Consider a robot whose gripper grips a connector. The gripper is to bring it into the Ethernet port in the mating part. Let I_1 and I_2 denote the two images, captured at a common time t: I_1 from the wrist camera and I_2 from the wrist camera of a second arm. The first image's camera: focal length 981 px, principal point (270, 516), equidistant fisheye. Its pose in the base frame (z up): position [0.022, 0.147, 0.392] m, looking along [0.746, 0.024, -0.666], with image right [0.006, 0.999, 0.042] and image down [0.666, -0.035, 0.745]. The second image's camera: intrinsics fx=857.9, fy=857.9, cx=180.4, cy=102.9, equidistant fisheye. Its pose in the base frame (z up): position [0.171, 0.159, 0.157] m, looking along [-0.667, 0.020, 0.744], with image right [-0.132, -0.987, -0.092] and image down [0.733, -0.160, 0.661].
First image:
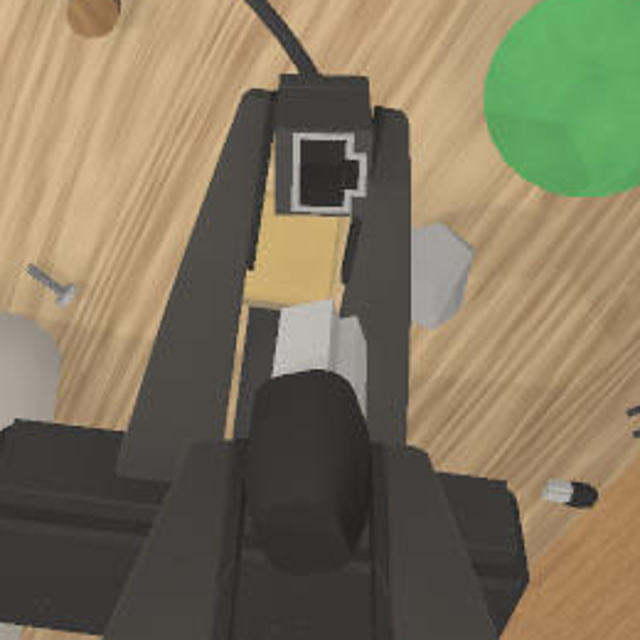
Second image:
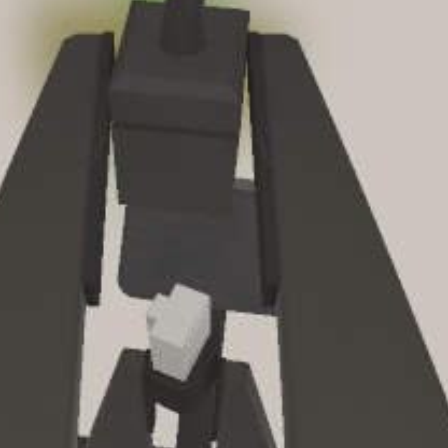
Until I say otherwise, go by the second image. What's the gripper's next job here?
Swing the connector's back end 2.3° left, pivoting on its tip. Turn it 17.9° clockwise, as seen from its back end. Move the connector 0.0017 m to the far side. Then push it straight in.
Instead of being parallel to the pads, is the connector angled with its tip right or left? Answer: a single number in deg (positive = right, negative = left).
-2.3
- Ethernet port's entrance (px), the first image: (322, 173)
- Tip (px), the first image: (320, 338)
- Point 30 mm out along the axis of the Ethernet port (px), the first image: (320, 278)
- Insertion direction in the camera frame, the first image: [0.05, -0.75, 0.66]
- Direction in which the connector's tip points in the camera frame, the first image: [0.09, -0.75, 0.66]
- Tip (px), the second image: (179, 314)
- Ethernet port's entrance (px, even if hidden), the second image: (181, 164)
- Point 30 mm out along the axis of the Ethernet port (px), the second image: (181, 274)
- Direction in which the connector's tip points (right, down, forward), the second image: [-0.04, -0.68, -0.73]
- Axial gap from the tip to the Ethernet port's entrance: 0.0408 m
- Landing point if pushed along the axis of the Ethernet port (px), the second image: (179, 174)
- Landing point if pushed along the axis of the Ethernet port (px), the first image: (322, 183)
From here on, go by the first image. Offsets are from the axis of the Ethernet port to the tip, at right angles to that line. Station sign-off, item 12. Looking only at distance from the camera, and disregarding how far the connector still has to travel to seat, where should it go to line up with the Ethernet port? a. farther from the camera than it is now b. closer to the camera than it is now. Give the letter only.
b
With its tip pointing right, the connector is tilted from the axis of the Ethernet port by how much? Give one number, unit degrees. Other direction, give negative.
2.3
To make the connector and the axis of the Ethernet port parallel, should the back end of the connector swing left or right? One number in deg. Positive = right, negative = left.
2.3
